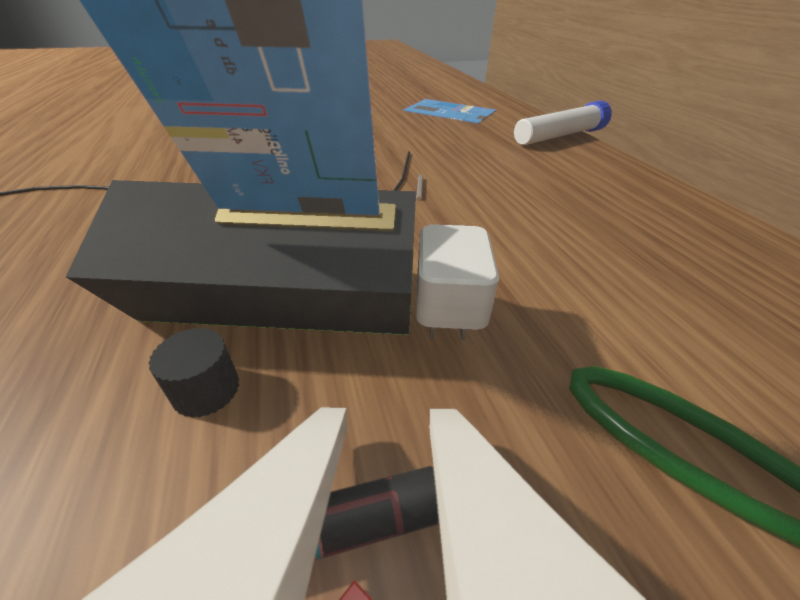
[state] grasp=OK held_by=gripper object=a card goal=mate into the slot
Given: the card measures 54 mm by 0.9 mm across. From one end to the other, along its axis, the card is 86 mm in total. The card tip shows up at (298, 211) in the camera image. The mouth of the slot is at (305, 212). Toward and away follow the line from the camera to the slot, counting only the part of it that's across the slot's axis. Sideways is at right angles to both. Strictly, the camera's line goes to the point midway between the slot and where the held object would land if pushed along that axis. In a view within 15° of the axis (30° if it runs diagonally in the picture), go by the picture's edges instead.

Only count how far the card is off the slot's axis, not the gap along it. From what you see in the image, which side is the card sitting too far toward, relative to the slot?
The left

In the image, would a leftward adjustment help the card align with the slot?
No

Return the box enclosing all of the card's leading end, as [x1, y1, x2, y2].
[222, 207, 375, 215]

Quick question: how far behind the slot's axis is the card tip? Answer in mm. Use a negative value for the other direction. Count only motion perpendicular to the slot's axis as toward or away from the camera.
-6

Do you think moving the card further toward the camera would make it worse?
Yes

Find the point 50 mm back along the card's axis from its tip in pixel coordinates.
(242, 63)

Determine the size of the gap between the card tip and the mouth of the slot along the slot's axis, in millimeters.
8 mm

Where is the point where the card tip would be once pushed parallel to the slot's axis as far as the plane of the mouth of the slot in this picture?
(304, 226)
